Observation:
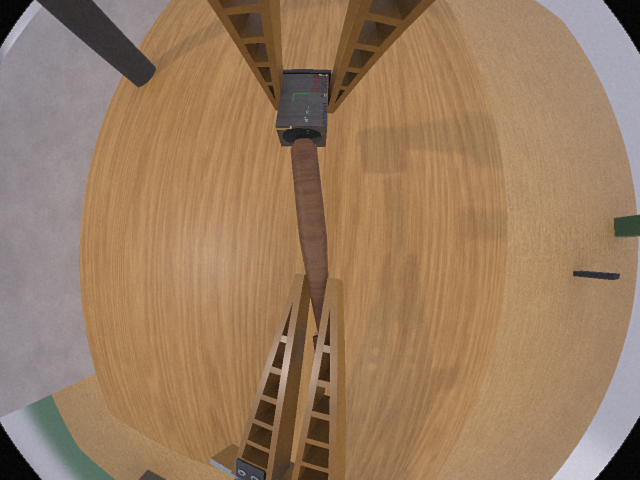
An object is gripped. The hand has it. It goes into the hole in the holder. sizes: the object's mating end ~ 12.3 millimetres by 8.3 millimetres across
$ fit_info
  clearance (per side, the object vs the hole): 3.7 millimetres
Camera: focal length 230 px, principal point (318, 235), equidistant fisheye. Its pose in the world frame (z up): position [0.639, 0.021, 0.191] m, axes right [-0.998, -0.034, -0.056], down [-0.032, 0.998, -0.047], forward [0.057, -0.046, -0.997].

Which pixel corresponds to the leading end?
(302, 140)
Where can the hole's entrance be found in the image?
(302, 136)
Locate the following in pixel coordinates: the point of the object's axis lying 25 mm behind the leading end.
(308, 191)
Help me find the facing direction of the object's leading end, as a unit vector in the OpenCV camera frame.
[-0.11, -0.99, 0.00]
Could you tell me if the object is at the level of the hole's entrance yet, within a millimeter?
no
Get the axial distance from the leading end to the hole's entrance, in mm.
5.0 mm
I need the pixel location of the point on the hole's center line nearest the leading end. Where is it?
(301, 145)
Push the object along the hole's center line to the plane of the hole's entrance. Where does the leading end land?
(303, 131)
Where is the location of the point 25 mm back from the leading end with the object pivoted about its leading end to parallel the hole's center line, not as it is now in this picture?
(299, 190)
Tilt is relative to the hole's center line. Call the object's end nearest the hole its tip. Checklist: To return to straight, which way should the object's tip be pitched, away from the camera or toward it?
The tip should be pitched 7° away from the camera.
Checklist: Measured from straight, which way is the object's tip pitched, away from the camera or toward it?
The tip is pitched 7° toward the camera.
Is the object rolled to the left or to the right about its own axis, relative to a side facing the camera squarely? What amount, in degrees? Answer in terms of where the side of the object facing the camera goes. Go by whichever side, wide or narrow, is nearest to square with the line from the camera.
right, 2°
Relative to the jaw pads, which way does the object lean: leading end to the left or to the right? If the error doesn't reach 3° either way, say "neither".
left
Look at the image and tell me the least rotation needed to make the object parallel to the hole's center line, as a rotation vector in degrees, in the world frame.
[8, 1, -8]
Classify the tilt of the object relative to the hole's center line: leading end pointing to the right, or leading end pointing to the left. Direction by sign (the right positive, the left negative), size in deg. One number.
-9
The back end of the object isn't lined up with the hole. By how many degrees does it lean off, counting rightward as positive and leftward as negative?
+9°
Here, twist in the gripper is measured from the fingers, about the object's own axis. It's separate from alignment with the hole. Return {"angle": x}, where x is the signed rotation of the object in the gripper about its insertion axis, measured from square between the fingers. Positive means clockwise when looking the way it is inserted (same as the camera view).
{"angle": 23}
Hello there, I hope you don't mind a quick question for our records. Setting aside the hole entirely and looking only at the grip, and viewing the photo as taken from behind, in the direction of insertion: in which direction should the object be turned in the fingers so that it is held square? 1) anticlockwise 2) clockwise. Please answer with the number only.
1
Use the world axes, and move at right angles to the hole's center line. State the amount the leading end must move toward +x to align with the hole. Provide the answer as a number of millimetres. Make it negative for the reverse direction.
1.2
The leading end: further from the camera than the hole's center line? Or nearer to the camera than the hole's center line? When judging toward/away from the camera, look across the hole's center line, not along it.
nearer
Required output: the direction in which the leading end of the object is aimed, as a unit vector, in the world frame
[0.14, -0.99, 0.06]
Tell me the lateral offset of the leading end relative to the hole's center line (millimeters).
4.7 mm
